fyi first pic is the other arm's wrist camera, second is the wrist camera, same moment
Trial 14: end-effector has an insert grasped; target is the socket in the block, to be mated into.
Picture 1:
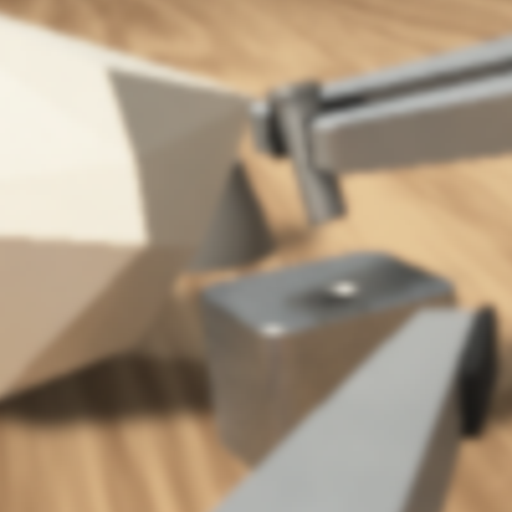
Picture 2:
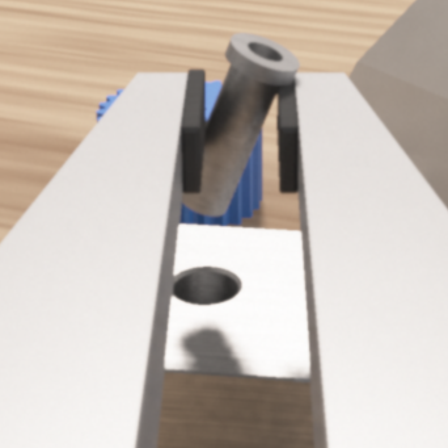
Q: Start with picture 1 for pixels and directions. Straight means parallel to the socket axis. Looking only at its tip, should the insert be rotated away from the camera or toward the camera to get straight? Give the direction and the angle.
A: Away from the camera, 19°
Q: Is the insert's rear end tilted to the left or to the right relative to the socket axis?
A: Left
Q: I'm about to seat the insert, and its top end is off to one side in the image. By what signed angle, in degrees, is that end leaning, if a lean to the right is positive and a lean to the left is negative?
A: -10°
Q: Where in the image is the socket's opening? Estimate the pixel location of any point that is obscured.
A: (333, 296)
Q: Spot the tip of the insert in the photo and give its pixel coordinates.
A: (329, 220)
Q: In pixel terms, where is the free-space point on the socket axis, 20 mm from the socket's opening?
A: (321, 174)
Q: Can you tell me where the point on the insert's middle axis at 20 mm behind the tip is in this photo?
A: (295, 98)
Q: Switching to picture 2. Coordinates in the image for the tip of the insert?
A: (202, 200)
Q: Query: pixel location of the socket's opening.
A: (205, 285)
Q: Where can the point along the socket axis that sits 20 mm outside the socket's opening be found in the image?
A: (203, 144)
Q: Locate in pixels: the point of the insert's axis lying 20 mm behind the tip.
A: (260, 64)
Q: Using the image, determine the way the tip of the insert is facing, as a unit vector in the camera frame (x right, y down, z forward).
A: [-0.36, 0.87, 0.34]
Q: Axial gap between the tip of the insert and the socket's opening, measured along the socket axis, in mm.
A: 12.5 mm
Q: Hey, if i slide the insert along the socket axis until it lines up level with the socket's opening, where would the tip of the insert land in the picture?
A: (203, 287)
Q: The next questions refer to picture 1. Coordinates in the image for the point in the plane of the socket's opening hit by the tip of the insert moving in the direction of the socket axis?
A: (336, 295)
